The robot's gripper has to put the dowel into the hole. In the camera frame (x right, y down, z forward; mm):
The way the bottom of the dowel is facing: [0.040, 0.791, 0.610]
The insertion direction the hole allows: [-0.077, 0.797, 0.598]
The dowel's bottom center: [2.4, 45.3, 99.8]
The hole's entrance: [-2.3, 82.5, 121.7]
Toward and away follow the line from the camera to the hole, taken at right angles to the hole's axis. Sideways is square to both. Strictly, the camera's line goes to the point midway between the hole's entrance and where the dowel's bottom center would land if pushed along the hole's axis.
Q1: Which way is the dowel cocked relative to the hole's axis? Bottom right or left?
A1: Right
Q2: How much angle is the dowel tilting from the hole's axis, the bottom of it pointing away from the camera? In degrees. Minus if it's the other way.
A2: 2.0
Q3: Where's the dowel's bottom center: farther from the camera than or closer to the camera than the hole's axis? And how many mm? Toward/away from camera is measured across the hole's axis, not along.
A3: Farther, 5 mm
